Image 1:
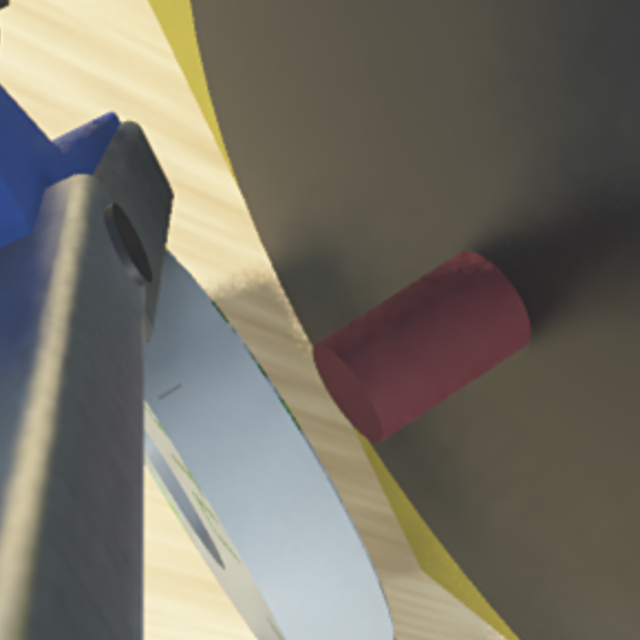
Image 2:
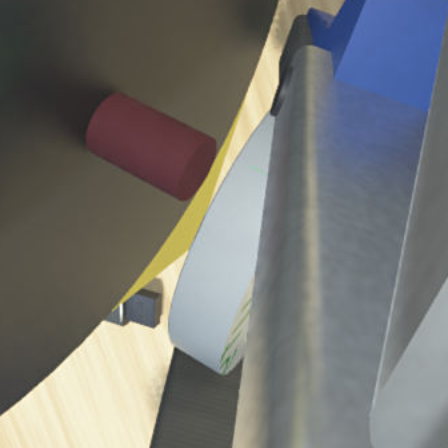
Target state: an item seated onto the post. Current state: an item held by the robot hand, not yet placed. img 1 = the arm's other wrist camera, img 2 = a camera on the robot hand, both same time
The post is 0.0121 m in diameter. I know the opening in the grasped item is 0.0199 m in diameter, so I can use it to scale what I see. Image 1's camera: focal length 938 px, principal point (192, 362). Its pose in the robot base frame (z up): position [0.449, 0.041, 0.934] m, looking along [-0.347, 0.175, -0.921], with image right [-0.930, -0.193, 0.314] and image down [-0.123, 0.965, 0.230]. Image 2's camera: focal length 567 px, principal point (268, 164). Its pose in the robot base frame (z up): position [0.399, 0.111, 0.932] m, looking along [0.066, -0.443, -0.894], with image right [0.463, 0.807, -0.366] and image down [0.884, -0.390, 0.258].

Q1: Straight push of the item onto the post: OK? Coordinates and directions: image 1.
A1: Yes. It's lined up and straight, so slide it straight on.
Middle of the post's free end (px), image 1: (346, 393)
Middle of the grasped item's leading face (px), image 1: (245, 436)
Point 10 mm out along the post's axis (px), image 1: (266, 445)
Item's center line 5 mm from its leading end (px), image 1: (203, 462)
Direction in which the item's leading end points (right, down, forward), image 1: [0.85, -0.51, 0.15]
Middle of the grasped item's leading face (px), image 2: (251, 211)
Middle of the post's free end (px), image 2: (198, 169)
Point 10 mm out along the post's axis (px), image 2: (248, 196)
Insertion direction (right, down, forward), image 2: [-0.87, -0.43, 0.23]
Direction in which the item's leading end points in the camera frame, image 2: [-0.87, -0.44, 0.22]
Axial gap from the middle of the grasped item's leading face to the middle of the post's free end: 11.4 mm
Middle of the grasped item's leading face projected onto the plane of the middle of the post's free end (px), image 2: (194, 181)
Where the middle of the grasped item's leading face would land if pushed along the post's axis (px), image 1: (338, 376)

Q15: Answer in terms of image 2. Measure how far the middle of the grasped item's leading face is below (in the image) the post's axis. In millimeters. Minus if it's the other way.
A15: 2.0
